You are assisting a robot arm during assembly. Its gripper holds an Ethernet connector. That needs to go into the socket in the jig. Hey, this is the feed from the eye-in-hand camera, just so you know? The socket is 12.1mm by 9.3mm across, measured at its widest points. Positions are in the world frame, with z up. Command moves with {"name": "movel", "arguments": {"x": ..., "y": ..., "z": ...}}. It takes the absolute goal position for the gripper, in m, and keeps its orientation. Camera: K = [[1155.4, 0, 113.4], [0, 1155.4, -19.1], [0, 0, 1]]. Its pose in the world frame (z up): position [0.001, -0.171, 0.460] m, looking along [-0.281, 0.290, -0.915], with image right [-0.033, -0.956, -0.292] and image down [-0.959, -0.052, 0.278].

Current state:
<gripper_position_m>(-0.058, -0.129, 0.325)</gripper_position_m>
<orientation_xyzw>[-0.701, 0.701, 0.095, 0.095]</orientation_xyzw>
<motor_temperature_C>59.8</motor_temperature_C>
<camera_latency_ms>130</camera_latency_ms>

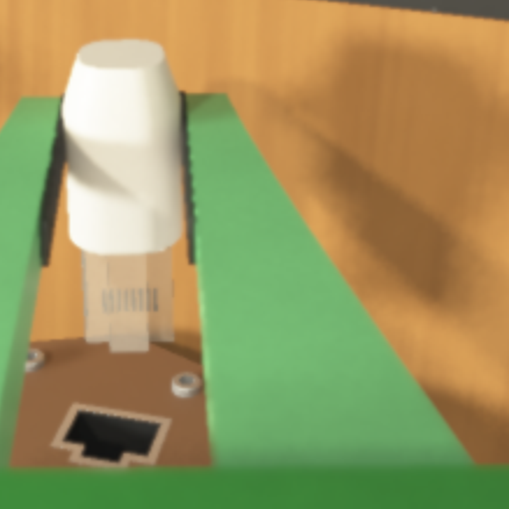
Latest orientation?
[-0.701, 0.701, 0.095, 0.095]
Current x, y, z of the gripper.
(-0.058, -0.129, 0.325)
